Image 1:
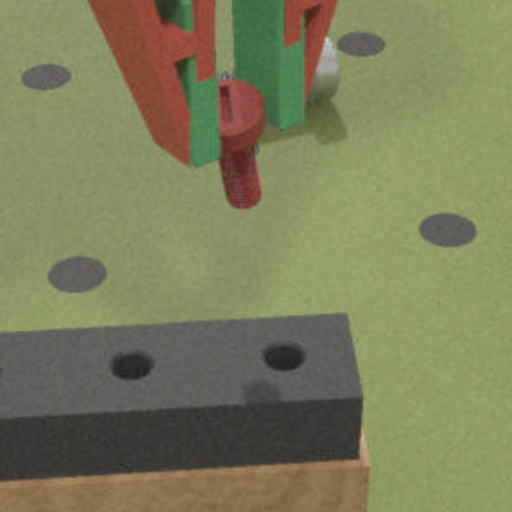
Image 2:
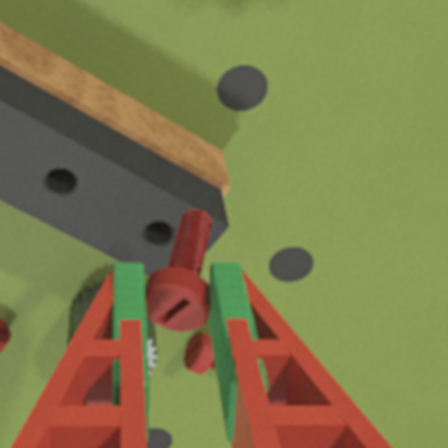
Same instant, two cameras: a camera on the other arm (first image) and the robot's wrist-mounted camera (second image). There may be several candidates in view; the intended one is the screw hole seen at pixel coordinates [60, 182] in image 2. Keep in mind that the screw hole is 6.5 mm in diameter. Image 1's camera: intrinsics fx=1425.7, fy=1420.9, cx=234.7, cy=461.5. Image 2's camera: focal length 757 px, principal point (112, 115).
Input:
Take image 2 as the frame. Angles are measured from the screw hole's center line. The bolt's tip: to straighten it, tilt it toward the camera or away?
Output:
Away, by 8.1°.
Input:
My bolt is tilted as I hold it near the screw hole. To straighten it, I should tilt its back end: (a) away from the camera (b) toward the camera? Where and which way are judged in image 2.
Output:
b
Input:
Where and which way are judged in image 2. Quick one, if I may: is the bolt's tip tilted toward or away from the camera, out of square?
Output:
Toward
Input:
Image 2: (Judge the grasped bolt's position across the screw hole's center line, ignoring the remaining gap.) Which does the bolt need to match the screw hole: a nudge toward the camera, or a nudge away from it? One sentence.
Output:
It needs a nudge away from the camera.
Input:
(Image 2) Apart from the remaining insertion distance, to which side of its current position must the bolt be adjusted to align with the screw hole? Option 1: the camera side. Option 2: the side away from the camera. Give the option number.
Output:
2
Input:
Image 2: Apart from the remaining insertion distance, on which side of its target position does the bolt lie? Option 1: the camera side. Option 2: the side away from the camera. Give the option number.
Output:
1
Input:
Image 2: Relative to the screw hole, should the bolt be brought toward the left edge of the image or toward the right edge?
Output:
It should be brought toward the left edge.
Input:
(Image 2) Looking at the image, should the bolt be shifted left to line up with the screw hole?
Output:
Yes
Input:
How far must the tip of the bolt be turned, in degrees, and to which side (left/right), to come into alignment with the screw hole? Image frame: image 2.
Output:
14.8 degrees, left
